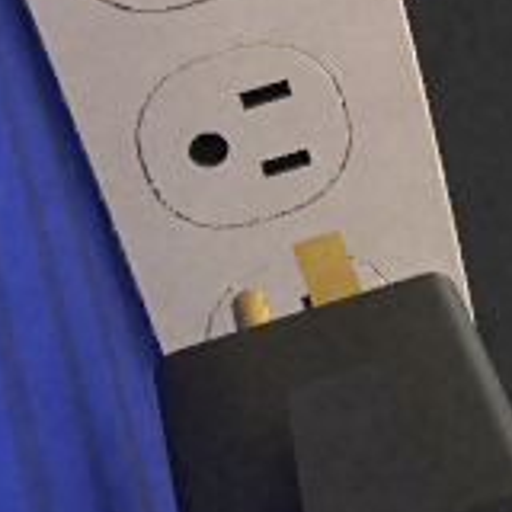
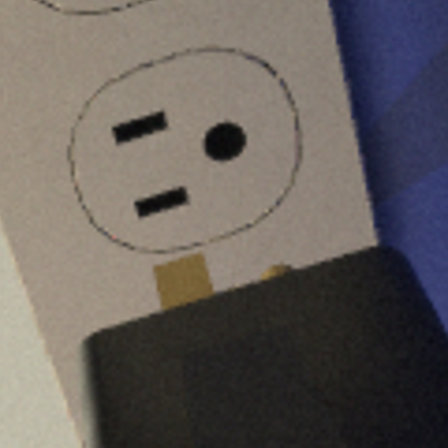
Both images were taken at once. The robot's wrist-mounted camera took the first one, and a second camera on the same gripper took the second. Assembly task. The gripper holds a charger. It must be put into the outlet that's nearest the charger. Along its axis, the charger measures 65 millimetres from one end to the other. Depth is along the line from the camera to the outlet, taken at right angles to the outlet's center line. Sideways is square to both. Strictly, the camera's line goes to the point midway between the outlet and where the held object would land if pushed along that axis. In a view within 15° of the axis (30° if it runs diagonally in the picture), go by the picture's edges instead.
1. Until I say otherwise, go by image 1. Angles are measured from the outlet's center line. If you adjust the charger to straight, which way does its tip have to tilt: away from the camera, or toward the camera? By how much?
Away from the camera, 3 degrees
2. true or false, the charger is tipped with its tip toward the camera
true
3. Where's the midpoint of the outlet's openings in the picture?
[244, 139]
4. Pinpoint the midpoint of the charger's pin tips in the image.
[290, 288]
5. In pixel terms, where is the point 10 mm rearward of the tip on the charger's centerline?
[304, 334]
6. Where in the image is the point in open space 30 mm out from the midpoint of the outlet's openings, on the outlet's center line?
[277, 236]
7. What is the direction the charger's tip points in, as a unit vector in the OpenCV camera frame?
[-0.04, -0.69, 0.72]
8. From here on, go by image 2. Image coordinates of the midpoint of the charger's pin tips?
[232, 293]
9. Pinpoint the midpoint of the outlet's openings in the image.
[185, 154]
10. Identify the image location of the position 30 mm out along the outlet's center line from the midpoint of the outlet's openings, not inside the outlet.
[215, 253]
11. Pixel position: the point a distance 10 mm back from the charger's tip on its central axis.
[243, 332]
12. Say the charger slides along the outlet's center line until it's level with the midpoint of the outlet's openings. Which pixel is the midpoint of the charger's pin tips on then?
[186, 149]
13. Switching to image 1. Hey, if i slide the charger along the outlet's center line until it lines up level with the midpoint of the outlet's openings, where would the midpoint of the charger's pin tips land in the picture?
[243, 143]
